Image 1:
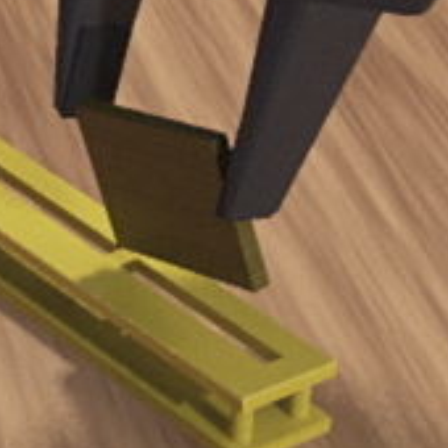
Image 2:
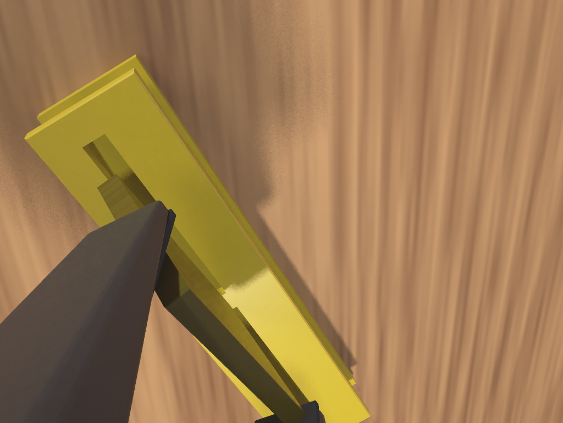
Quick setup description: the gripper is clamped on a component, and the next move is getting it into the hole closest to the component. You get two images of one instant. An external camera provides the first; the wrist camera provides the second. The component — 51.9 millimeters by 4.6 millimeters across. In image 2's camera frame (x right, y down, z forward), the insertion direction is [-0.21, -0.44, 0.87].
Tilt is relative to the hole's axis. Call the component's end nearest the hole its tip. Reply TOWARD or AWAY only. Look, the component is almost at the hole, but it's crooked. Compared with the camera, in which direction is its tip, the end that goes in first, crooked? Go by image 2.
TOWARD

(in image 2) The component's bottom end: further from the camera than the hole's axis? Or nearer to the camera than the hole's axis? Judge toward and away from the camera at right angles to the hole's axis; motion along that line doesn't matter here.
further

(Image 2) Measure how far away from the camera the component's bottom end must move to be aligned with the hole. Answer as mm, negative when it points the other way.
-1.2

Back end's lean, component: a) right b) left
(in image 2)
a

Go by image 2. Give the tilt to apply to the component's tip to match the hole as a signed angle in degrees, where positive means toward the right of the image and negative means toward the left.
+18.2°
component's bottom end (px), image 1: (191, 265)
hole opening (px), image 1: (198, 309)
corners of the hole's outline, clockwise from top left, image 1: (118, 265), (137, 258), (284, 356), (264, 365)
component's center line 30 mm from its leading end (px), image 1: (157, 153)
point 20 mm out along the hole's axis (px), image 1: (205, 236)
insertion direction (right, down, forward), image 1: [0.01, 0.83, 0.56]
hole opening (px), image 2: (160, 227)
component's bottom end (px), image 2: (172, 254)
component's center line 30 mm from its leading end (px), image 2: (227, 338)
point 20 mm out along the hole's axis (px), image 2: (162, 269)
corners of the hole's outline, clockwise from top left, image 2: (82, 147), (104, 133), (226, 293), (207, 304)
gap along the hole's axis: 11.6 mm
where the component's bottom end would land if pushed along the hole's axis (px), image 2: (170, 230)
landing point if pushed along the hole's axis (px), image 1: (188, 307)

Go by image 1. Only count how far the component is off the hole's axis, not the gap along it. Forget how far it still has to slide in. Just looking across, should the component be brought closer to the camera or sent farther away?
closer

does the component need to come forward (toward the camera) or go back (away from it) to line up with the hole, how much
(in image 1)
forward, 0.7 mm
